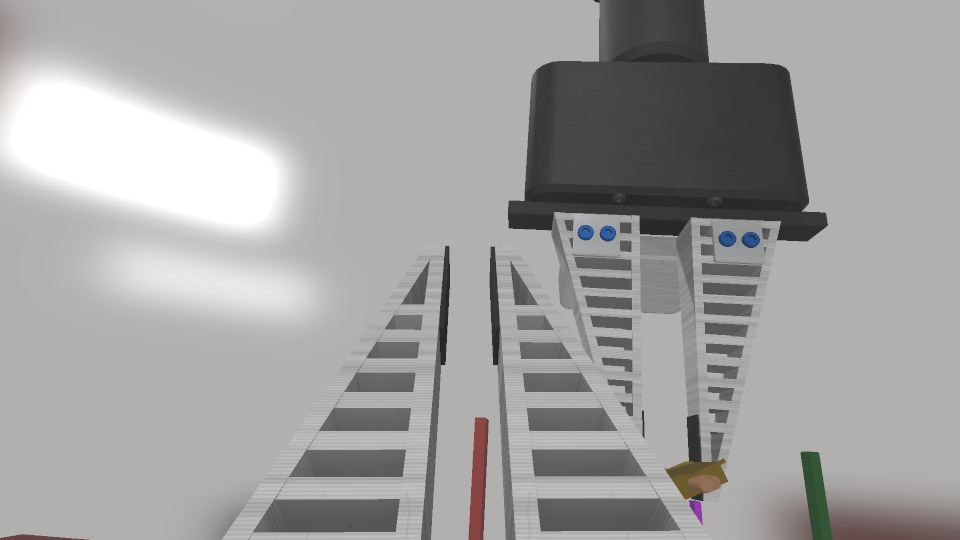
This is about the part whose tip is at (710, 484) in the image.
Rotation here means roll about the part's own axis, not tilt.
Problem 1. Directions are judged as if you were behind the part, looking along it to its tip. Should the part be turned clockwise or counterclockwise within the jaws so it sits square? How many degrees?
25 degrees counterclockwise
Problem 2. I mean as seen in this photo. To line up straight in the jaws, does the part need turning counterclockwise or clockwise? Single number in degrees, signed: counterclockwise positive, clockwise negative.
-25
